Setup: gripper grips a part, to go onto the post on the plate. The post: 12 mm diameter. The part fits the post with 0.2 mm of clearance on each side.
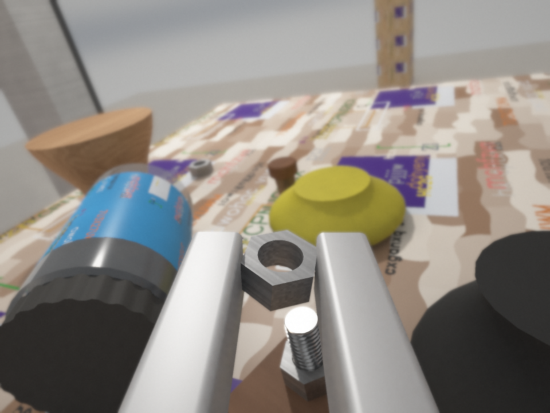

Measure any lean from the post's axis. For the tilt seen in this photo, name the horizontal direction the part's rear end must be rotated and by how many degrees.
Left, 13°
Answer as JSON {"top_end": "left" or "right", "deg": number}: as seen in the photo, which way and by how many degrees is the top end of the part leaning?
{"top_end": "right", "deg": 13}
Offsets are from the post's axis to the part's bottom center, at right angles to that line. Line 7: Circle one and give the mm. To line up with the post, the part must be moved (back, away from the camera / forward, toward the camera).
Back, away from the camera, 6.4 mm
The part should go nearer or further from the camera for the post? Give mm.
Further, 6.4 mm.
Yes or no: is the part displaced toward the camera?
Yes
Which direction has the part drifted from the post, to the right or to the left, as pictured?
It has drifted to the left.
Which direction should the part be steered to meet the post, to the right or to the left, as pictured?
It should be steered to the right.
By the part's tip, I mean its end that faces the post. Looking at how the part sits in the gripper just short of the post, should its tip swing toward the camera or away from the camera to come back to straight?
Its tip should swing 8° toward the camera.
